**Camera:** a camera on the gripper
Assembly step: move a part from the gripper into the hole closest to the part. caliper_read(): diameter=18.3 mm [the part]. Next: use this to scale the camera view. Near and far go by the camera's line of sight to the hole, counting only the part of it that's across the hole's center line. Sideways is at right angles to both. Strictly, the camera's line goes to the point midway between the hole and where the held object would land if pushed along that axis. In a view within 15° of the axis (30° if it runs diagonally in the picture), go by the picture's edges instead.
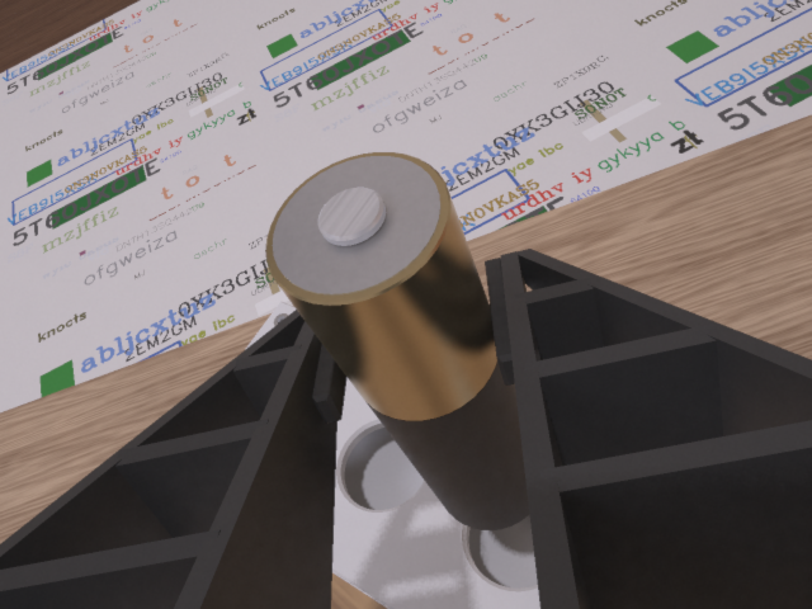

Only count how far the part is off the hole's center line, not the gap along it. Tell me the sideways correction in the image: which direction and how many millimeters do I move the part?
Left, 0.9 mm
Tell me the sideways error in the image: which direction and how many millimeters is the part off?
Right, 0.9 mm
